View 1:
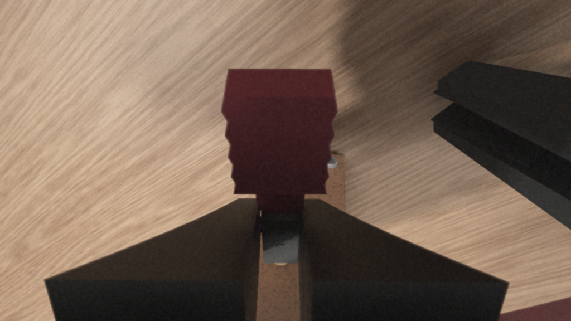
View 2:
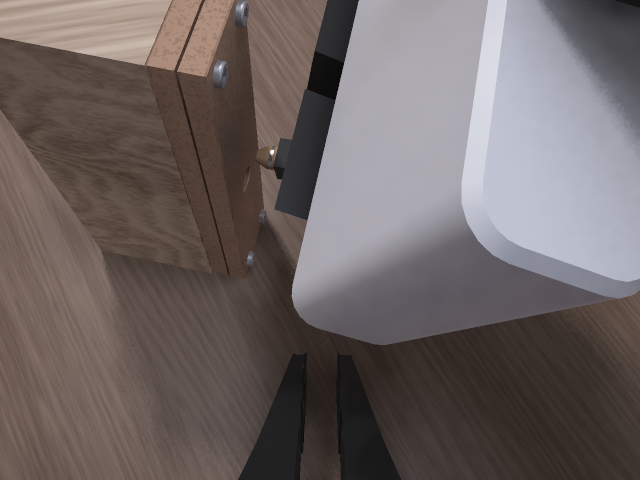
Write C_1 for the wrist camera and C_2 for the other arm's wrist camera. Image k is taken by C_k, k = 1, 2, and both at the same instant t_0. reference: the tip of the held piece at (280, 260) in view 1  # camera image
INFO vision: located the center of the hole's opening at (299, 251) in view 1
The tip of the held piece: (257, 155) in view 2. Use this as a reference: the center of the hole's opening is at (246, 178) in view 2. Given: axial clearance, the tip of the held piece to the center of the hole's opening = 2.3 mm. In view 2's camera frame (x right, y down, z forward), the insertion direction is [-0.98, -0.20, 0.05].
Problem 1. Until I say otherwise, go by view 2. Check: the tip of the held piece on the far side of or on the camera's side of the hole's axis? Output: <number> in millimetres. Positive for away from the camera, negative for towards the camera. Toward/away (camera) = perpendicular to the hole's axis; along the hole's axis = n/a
-2
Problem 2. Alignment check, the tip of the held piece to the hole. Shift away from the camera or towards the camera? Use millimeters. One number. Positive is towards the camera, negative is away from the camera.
-2
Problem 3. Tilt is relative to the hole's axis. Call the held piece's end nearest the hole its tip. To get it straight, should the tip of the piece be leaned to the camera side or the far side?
Lean it 5° to the camera side.
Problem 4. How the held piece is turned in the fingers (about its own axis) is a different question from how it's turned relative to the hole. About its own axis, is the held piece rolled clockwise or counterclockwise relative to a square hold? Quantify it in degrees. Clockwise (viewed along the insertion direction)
0°
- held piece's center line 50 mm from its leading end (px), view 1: (279, 137)
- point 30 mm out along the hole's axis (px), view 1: (304, 181)
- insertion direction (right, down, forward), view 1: [-0.02, 0.74, 0.67]
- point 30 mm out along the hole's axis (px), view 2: (346, 199)
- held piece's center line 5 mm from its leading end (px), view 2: (274, 158)
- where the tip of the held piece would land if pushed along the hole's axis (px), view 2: (250, 154)
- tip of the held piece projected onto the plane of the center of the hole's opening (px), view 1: (280, 265)
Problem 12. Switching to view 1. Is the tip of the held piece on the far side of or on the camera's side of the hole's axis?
camera's side
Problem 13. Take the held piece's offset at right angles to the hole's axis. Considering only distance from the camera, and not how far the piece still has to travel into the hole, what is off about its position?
It is too close to the camera
